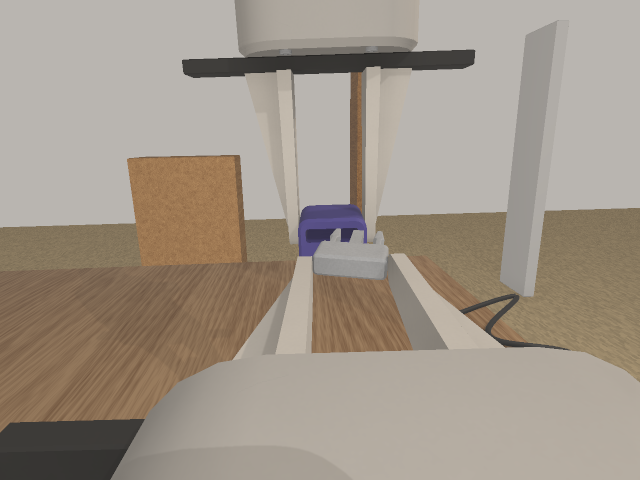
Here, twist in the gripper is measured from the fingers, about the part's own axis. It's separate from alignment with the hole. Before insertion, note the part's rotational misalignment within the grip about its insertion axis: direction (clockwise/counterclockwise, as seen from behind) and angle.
Clockwise, 2°
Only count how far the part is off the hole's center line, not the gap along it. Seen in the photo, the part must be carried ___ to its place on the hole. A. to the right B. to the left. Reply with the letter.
B
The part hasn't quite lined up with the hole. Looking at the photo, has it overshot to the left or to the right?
It has overshot to the right.
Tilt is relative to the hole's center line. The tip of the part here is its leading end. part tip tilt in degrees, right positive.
11
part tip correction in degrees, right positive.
-11
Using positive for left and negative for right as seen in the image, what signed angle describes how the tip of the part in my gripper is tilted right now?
-11°
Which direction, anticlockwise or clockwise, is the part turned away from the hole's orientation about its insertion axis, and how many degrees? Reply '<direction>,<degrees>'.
clockwise,2
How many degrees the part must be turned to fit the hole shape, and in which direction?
2° counterclockwise
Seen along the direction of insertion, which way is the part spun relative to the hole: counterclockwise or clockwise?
It's spun clockwise.
